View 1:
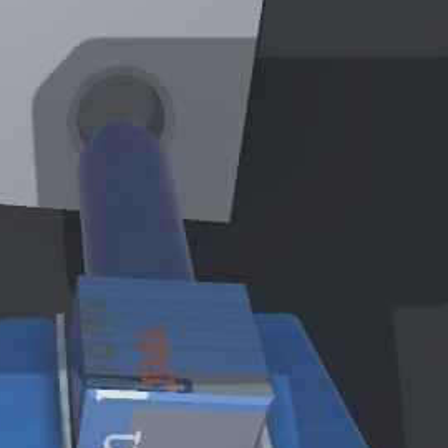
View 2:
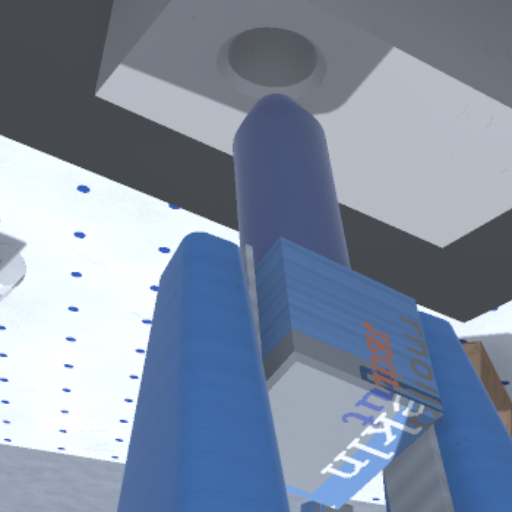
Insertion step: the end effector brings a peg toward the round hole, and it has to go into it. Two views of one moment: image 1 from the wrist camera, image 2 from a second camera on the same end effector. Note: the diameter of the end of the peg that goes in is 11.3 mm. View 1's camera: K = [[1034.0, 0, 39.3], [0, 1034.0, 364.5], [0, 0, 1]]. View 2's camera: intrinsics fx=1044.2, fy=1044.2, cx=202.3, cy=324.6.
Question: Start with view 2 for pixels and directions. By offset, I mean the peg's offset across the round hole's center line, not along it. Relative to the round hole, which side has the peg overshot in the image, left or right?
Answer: Right
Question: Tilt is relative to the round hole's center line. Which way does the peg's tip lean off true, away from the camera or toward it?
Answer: Away
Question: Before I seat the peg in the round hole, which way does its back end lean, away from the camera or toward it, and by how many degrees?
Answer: Toward the camera, by 21 degrees.
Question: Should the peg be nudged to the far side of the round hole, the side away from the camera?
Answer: Yes
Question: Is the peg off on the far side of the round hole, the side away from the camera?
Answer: No
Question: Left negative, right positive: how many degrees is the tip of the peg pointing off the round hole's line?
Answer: -7°
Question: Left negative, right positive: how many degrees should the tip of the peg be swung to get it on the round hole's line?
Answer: 7°
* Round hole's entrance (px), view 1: (121, 121)
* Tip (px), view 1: (119, 139)
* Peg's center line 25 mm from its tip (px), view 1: (137, 263)
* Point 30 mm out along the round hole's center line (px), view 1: (139, 163)
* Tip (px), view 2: (275, 115)
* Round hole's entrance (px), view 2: (271, 65)
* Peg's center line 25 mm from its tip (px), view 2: (291, 241)
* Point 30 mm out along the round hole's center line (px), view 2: (248, 267)
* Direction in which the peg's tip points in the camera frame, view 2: [-0.02, -0.69, 0.73]
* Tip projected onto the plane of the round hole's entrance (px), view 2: (280, 63)
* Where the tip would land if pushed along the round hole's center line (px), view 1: (115, 129)
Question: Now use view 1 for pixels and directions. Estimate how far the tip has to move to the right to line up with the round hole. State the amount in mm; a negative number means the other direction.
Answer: 0.8
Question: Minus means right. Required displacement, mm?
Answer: -0.8 mm
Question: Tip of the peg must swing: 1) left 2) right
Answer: 2
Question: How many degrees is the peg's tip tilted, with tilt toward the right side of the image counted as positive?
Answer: -2°
